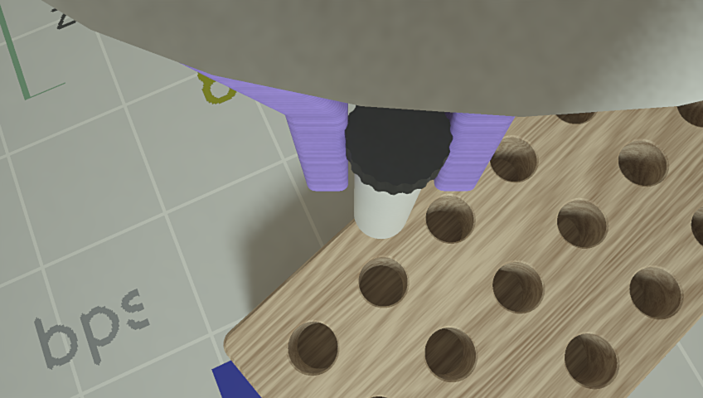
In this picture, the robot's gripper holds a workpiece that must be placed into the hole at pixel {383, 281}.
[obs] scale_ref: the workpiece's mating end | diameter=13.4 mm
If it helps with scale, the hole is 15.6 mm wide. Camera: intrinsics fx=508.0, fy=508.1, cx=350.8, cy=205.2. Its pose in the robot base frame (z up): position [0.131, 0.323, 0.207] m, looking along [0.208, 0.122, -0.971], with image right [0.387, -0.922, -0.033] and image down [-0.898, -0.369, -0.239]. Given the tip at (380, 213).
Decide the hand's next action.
Move the workpiece 2 mm right and 13 mm down in the image. Then push it straight in.
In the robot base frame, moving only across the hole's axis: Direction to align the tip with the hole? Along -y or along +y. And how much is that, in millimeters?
7 mm -y
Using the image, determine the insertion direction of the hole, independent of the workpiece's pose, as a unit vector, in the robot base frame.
[0.00, 0.00, -1.00]
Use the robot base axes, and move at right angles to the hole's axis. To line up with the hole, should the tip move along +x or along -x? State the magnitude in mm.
12 mm -x
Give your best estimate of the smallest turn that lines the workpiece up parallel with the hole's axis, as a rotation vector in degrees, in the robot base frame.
[-1, -2, 0]
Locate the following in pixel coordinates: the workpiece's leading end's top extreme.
(380, 190)
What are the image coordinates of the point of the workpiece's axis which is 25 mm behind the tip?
(387, 183)
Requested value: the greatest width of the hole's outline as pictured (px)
50
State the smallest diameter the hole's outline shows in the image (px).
49
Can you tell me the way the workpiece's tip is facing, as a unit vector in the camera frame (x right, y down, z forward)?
[0.00, 0.26, 0.97]
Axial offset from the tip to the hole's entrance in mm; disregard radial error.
Unclear when looking along the axis: roughly 36 to 53 mm. A side view would settle it.
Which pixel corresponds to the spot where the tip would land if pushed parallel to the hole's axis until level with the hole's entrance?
(377, 239)
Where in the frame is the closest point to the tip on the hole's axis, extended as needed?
(387, 266)
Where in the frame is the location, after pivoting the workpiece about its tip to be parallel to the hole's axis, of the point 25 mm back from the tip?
(383, 185)
